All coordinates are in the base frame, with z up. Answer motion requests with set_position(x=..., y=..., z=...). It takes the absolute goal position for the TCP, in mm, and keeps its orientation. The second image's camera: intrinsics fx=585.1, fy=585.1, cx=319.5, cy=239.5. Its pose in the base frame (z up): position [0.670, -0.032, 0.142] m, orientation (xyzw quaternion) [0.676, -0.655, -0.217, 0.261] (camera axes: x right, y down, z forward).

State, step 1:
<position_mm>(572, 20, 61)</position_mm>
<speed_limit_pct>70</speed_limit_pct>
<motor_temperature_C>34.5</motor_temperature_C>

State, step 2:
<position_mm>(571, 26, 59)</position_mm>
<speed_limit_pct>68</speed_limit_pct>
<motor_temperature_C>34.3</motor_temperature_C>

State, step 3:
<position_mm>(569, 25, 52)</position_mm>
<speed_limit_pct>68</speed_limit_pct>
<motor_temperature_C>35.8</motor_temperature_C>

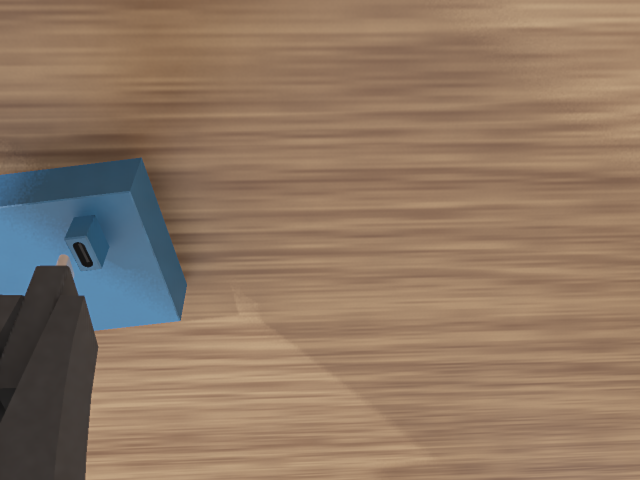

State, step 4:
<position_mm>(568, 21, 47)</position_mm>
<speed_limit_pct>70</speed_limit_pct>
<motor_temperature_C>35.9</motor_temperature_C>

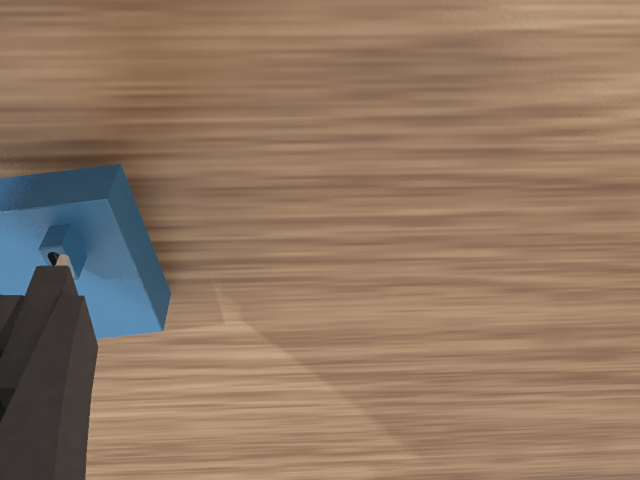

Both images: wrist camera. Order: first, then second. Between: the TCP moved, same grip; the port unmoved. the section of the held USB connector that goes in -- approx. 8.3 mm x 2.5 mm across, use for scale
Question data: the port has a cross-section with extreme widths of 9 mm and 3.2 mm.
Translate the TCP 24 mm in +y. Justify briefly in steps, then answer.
Now at (568, 21, 47)
Move by (0, 24, 0)
x: 568 + 0 = 568
y: 21 + 24 = 45
z: 47 + 0 = 47
Answer: set_position(x=568, y=45, z=47)
